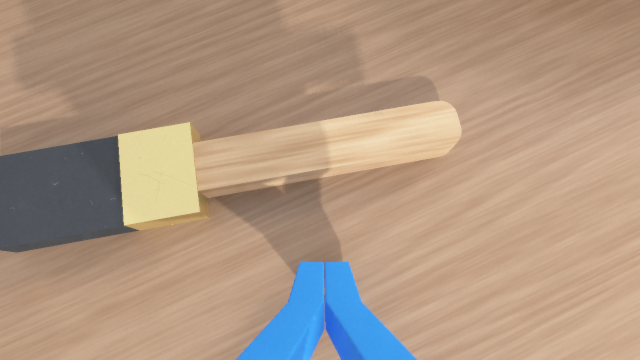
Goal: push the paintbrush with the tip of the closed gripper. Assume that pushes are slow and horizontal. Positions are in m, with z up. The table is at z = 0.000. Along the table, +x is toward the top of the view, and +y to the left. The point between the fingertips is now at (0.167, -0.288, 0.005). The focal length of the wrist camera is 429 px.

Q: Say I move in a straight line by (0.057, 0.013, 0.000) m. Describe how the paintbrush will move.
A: It slides, and turns counterclockwise by about 20° (seen from above).

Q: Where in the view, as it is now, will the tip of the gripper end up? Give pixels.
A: (290, 122)

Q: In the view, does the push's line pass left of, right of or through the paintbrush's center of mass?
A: Right of it

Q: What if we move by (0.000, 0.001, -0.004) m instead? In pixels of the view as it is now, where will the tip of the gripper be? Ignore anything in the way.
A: (322, 275)
